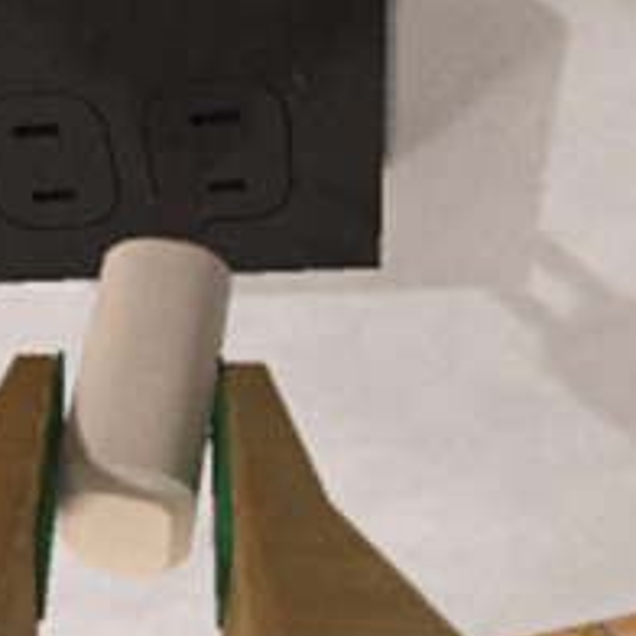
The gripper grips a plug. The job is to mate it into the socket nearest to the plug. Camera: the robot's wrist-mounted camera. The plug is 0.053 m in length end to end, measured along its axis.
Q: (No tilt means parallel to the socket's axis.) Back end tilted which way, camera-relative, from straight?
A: Away from the camera.

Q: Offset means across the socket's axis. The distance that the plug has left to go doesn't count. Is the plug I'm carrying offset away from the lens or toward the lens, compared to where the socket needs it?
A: It's offset toward the lens.

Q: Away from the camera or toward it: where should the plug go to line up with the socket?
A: Away from it

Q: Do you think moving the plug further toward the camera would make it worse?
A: Yes

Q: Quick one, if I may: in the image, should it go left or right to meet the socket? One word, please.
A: right

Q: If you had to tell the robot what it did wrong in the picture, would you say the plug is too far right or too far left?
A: I'd say it's too far left.

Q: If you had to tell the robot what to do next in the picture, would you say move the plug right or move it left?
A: I'd say move it right.

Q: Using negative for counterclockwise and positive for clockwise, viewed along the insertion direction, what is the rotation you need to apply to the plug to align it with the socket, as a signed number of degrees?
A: -10°

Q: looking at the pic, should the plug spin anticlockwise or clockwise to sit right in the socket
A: anticlockwise

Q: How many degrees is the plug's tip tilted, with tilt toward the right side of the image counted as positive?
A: 4°

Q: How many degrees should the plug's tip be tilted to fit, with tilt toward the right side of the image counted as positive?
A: -4°
